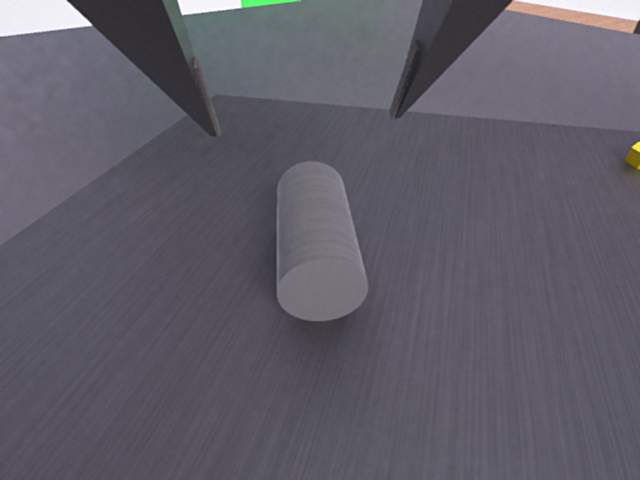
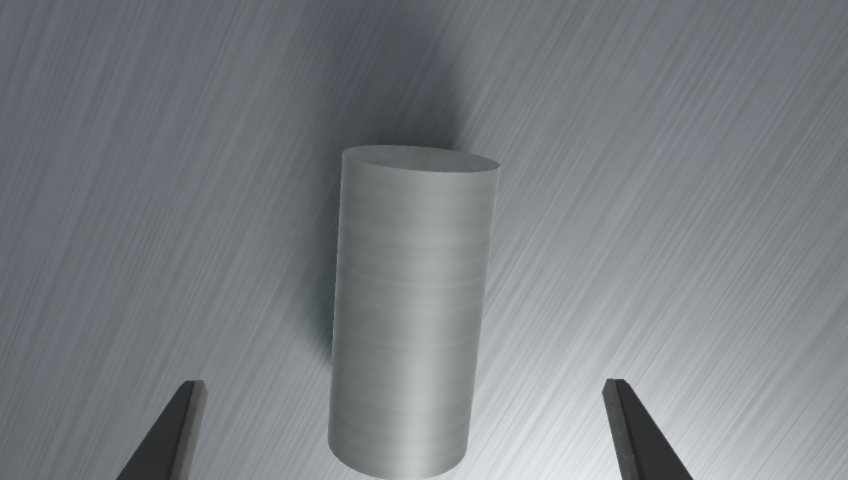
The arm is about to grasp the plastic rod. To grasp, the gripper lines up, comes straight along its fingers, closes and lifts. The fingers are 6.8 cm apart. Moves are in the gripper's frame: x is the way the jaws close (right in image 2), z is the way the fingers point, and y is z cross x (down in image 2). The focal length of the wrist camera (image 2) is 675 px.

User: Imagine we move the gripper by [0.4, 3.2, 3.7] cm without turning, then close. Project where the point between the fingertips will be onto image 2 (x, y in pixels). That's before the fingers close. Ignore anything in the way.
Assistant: [421, 323]

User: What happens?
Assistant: It's held firmly, and lifts cleanly.
